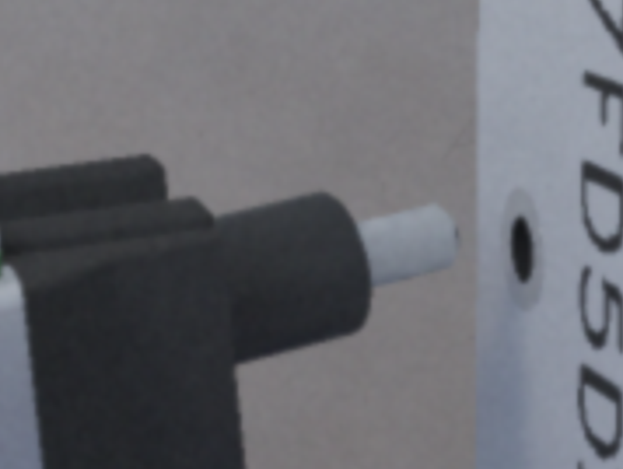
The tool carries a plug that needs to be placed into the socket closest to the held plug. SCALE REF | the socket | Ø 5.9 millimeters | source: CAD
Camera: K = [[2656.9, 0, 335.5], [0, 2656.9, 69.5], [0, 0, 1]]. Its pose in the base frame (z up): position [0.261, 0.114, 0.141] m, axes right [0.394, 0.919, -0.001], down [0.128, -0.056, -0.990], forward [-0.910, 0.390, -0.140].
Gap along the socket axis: 7.6 mm
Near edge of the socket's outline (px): [534, 248]

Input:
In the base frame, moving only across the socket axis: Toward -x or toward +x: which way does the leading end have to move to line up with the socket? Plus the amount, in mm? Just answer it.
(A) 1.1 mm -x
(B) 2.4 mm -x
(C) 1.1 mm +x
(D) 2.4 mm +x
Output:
B
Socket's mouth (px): [522, 249]
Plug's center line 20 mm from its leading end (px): [237, 287]

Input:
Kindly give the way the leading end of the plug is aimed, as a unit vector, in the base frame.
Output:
[-0.11, 0.99, 0.12]
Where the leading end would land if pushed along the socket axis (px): [532, 229]
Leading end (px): [447, 234]
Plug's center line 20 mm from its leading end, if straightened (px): [215, 248]

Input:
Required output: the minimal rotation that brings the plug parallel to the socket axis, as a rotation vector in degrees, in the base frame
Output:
[-7, 1, -13]
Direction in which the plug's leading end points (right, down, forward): [0.86, -0.18, 0.47]

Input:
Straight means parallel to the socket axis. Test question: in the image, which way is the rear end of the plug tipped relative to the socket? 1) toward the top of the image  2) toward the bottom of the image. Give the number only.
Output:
2

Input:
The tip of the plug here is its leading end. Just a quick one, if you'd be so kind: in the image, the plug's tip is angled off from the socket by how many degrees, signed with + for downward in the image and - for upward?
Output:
-9.3°

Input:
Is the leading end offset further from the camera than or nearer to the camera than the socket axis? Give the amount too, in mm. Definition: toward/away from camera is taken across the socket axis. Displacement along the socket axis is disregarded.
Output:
Nearer, 2.8 mm

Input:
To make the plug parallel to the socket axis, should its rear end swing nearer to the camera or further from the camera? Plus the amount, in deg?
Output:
Further, 11.7 degrees

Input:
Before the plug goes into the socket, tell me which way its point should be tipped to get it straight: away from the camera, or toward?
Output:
Toward
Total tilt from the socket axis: 14.9 degrees
